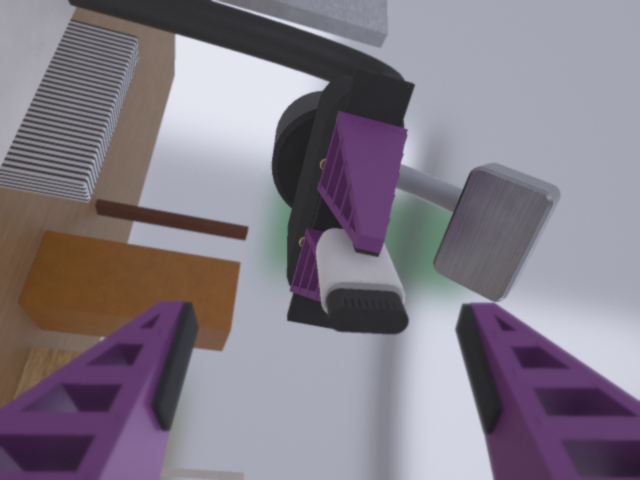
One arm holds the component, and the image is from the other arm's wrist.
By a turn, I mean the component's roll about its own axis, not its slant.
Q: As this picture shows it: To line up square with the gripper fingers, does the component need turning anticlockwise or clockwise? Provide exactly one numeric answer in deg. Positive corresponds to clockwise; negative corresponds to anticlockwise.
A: +9
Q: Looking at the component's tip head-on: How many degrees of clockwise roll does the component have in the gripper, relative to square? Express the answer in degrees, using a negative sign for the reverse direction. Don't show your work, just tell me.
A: -9
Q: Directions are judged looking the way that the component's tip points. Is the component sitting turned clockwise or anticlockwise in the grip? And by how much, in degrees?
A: clockwise, 9°
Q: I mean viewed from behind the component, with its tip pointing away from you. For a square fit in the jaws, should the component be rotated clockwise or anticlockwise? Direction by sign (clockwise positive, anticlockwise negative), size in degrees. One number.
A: -9
